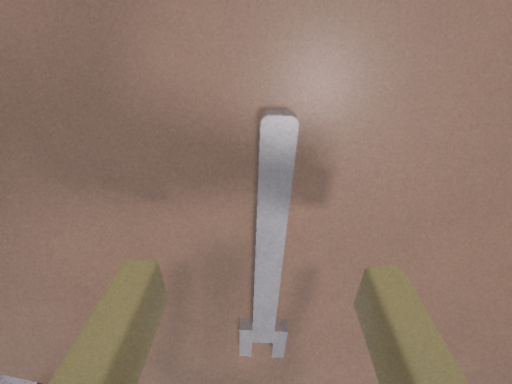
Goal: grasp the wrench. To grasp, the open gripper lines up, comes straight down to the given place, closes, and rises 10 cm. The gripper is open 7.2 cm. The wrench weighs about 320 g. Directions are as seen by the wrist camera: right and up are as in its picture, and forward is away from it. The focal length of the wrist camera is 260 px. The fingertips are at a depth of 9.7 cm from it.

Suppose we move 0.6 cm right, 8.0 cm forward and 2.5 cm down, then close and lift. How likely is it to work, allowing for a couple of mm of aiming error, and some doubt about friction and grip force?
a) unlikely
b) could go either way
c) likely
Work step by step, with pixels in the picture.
Open fingertips: (214, 277) and (319, 280)
Their height above the table: 0.6 cm
Way in: clear.
The fingers overlap it by 0.4 cm from their tips.
Width at the pads: 1.7 cm
Once gripped, the pads press on it head-on.
Weight: about 320 g
Center of mass: (267, 279), 0.1 cm horizontally from the middle of where it's gripped
The pads can hold that.
Answer: c

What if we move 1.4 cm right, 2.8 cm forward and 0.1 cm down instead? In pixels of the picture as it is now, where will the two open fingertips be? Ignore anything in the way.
(212, 263) and (363, 267)

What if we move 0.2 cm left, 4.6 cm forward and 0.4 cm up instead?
(189, 244) and (320, 247)
